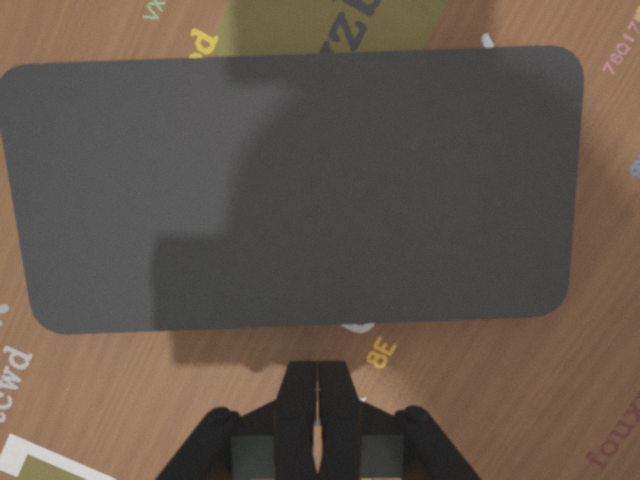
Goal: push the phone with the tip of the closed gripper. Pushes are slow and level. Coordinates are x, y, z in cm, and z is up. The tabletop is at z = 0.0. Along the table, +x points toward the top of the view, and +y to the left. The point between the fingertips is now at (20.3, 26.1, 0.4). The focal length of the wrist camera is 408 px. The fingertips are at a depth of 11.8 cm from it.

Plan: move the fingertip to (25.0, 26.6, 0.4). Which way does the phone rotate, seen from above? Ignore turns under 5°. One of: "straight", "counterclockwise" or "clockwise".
straight

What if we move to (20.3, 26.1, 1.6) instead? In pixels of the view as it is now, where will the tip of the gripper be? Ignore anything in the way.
(317, 398)
